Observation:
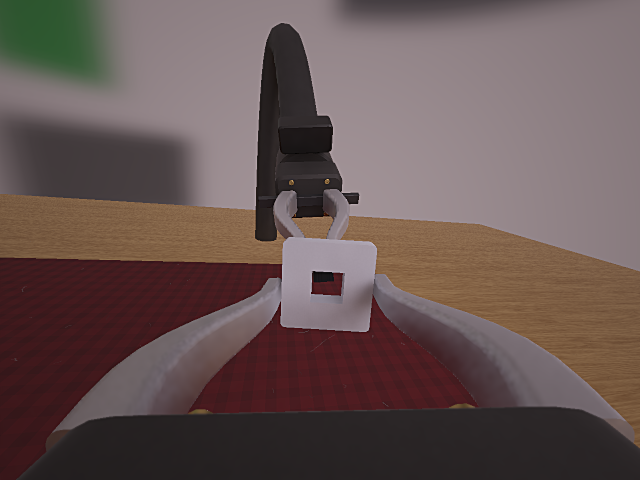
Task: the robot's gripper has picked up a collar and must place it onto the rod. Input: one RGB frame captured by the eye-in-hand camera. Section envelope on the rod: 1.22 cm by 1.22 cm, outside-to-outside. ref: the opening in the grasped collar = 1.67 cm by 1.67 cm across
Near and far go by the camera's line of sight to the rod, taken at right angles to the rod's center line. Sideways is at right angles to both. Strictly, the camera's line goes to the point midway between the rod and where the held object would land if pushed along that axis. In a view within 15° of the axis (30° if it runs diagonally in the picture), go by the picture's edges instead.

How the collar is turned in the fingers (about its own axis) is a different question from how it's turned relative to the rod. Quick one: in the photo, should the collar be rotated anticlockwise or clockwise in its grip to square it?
It should be rotated anticlockwise in its grip.
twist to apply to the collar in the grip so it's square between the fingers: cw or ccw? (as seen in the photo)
ccw
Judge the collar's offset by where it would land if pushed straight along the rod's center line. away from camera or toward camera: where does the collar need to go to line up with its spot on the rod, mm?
toward camera, 1.7 mm
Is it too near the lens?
No
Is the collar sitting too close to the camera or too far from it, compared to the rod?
Too far
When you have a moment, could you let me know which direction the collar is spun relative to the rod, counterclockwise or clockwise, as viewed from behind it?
Clockwise
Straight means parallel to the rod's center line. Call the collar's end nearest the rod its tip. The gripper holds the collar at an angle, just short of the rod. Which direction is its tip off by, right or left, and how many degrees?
Right, 8 degrees
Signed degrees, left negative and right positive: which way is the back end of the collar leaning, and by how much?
-8°
